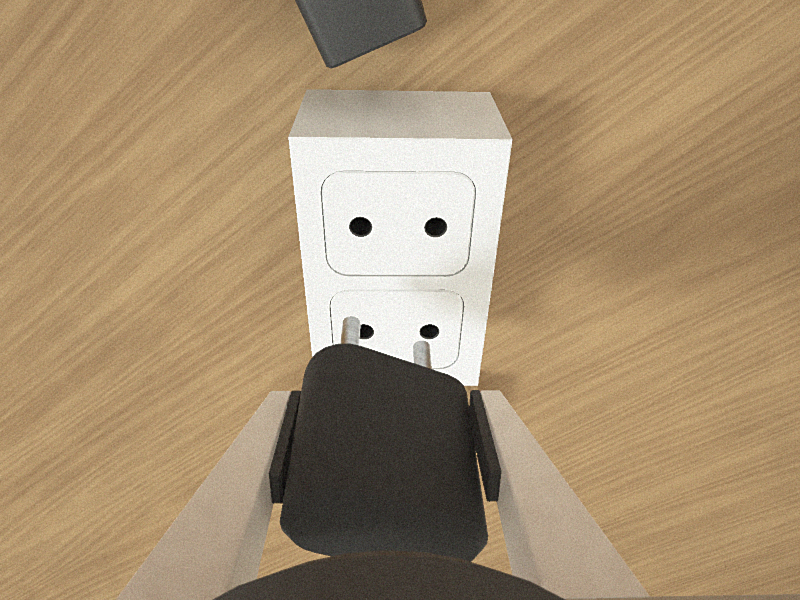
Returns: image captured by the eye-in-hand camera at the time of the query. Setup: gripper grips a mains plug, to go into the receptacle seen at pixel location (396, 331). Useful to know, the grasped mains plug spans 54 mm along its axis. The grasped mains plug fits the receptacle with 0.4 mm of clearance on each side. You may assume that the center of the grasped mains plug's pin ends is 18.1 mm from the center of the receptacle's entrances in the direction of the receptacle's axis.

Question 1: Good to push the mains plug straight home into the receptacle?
No. Roll the mains plug 24 degrees counterclockwise, as seen from its rear end. Shift the mains plug 2.6 mm right and 14.9 mm away from the camera. Then guide it straight in.
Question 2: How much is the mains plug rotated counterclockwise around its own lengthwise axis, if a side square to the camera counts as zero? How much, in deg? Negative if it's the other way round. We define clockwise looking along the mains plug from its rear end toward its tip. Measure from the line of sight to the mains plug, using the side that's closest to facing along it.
-24
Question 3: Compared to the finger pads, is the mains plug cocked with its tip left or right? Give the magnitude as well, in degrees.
0 degrees
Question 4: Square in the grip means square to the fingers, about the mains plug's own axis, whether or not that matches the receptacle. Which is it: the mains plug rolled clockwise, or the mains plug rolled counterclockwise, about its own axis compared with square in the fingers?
Clockwise
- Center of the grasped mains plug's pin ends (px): (387, 333)
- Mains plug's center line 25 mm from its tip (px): (386, 411)
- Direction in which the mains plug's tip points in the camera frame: [-0.03, -0.61, 0.79]
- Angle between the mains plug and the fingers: 13 degrees
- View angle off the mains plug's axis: 41 degrees
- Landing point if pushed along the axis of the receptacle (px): (387, 290)
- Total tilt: 1 degree
